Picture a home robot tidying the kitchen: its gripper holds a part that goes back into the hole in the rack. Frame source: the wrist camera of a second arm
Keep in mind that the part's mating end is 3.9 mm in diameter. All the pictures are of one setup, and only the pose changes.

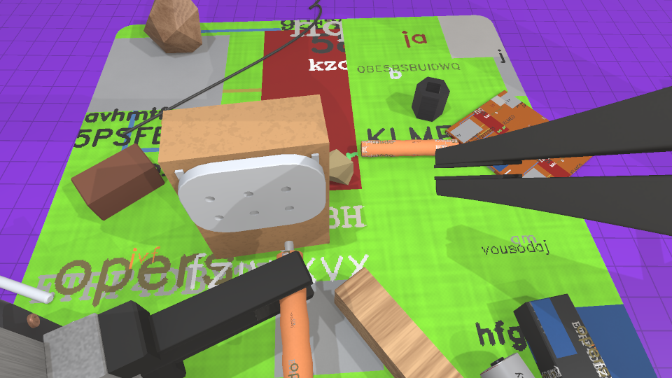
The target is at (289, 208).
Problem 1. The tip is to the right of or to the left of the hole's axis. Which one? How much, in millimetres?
left, 1.9 mm
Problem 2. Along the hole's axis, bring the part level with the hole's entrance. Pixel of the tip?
(285, 209)

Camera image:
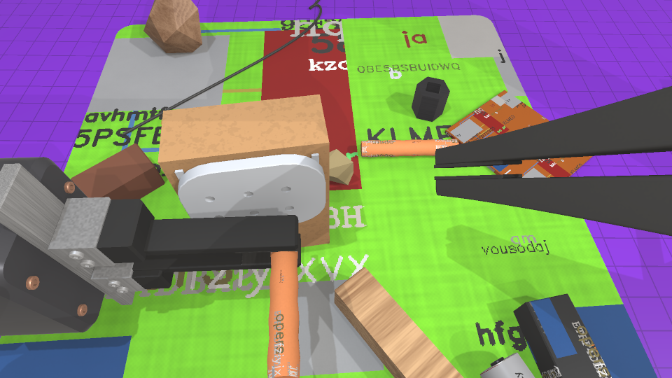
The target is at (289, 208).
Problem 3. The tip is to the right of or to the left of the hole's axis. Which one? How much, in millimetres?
left, 2.6 mm
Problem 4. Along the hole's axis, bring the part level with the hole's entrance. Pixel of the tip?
(283, 209)

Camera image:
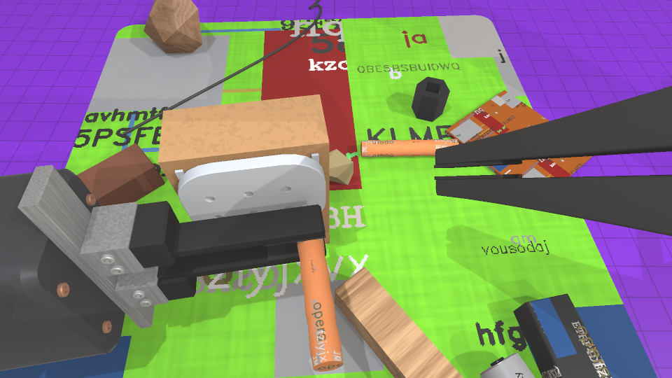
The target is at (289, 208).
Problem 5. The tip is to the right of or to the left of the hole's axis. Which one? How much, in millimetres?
right, 7.3 mm
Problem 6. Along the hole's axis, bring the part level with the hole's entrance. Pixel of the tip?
(304, 205)

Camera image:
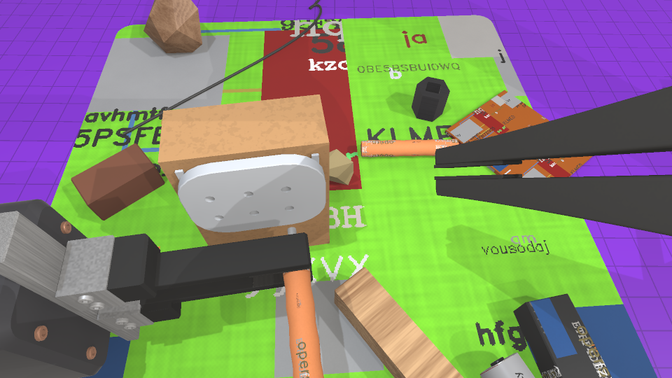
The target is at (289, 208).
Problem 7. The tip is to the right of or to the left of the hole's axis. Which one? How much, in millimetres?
0.0 mm
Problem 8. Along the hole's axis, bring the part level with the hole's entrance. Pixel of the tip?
(289, 208)

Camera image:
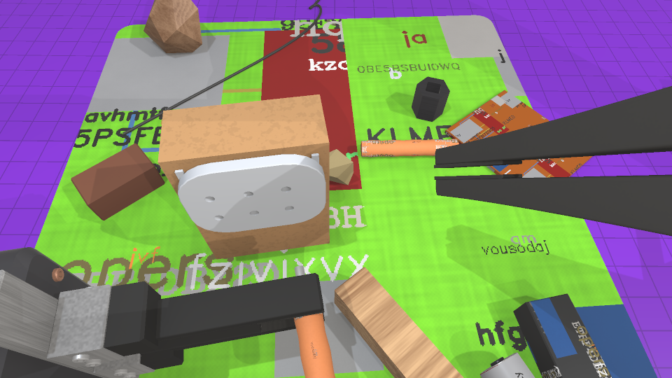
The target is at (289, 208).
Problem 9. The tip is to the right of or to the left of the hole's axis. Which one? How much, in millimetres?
right, 1.2 mm
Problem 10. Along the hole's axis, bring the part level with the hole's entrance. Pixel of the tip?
(291, 206)

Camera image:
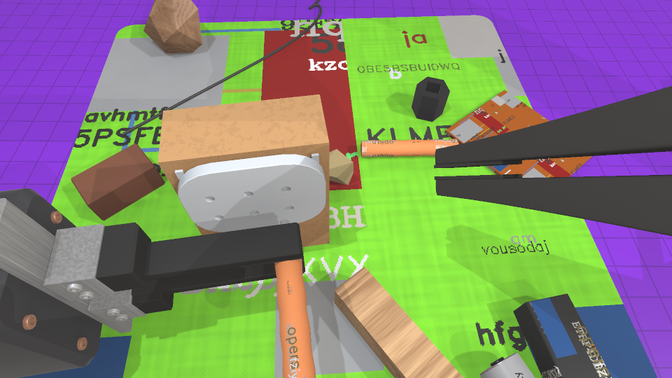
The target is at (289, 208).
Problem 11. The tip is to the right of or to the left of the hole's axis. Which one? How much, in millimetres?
left, 2.9 mm
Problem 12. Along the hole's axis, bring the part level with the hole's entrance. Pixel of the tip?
(282, 207)

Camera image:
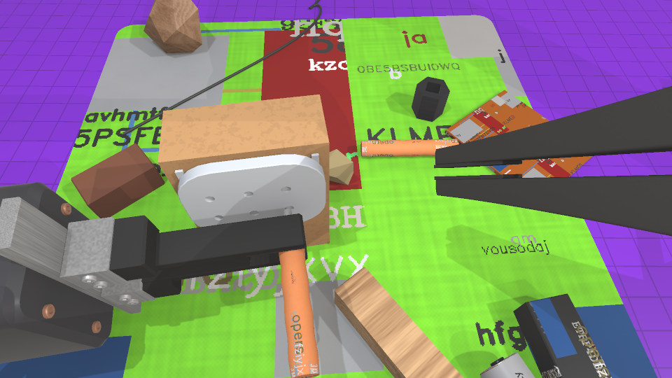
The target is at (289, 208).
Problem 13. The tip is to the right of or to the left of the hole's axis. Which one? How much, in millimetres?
left, 1.1 mm
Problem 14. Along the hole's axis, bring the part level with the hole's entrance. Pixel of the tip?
(287, 209)

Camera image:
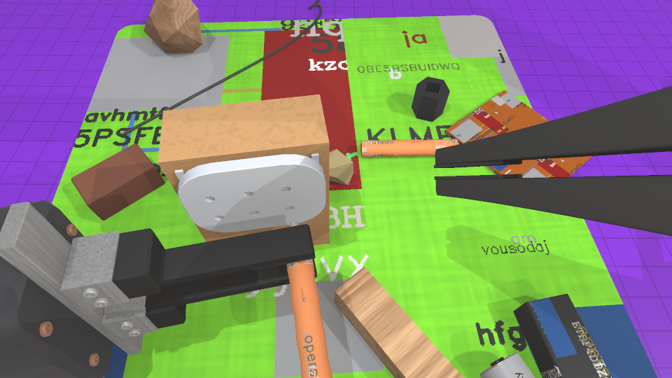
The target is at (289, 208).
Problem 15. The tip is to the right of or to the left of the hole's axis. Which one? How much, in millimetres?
right, 1.3 mm
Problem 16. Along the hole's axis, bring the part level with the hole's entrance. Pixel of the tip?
(292, 207)
